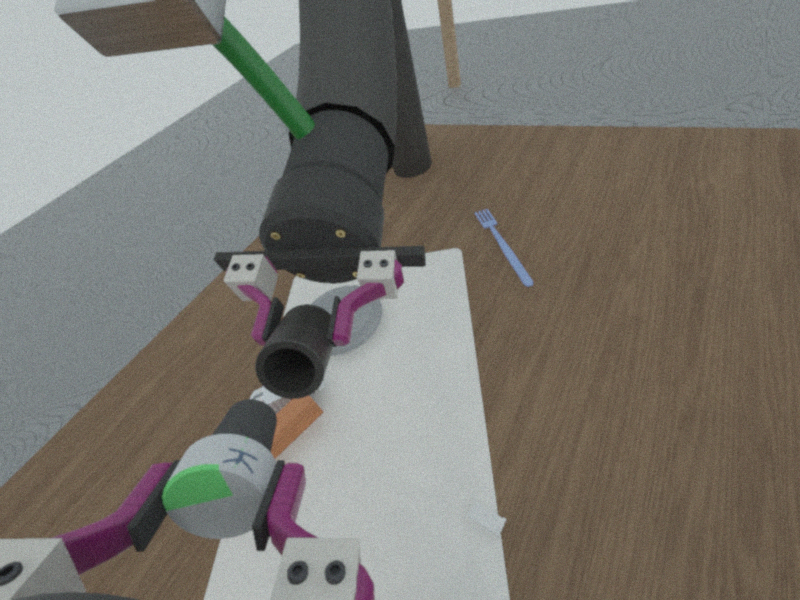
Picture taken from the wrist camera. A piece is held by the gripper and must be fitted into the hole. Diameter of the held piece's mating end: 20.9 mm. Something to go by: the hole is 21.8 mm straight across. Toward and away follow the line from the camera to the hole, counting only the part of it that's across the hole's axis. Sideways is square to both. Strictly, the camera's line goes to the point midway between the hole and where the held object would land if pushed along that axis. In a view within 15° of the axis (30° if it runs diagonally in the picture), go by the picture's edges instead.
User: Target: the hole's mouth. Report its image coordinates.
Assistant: x=289, y=371
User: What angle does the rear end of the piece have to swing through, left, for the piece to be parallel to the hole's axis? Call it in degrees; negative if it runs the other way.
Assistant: 4
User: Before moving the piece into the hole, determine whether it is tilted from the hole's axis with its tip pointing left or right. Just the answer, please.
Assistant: left
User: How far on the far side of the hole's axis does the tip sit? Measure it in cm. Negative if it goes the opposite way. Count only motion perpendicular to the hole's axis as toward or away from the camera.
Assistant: 1.1
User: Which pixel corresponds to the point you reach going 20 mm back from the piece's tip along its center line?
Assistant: x=234, y=460
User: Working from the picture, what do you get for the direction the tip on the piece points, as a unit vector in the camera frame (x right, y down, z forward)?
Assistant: [-0.08, -0.38, 0.92]
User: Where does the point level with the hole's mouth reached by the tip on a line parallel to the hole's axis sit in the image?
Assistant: x=270, y=385
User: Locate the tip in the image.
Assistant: x=252, y=419
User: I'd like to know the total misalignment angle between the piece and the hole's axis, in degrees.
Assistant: 4
